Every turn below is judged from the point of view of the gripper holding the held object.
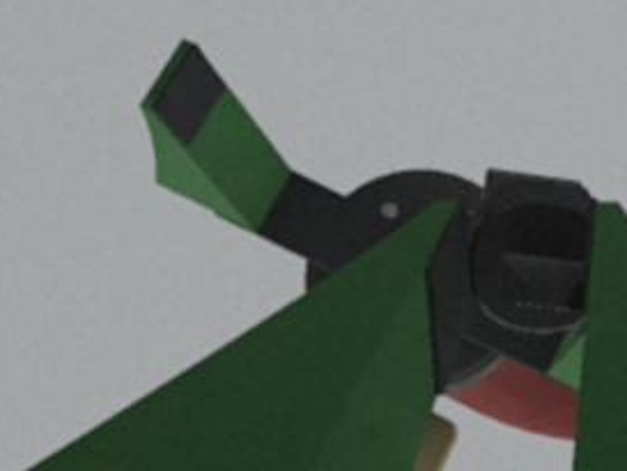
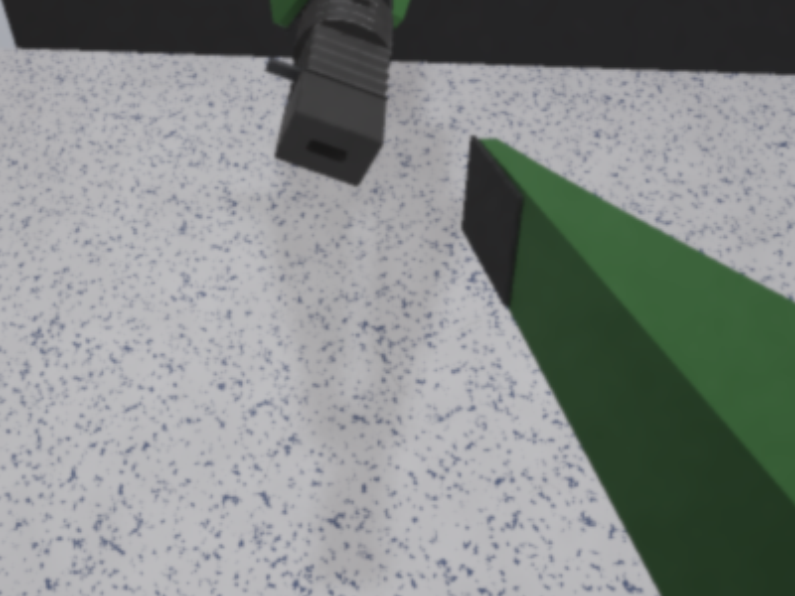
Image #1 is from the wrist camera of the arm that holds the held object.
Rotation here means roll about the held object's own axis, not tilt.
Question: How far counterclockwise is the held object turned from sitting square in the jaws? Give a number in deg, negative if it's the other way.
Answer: -9

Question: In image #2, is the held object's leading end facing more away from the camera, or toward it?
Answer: toward

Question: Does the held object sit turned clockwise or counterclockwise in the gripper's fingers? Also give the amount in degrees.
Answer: 9° clockwise

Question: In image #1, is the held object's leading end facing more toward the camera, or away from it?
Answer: away
